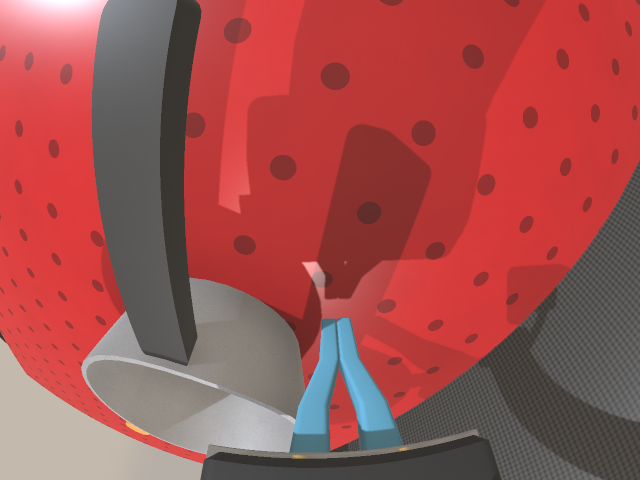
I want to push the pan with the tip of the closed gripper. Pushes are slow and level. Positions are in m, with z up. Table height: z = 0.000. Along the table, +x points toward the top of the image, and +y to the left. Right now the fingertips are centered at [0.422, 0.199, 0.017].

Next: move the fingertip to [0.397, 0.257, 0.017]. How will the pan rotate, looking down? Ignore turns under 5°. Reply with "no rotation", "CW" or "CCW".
no rotation

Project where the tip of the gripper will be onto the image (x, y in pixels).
[242, 350]

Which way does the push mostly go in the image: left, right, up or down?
left

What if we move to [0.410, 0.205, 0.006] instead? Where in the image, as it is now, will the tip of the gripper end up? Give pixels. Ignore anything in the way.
[324, 324]

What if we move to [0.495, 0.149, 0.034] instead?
[469, 220]

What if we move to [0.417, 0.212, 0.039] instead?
[312, 361]

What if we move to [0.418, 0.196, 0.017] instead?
[339, 330]
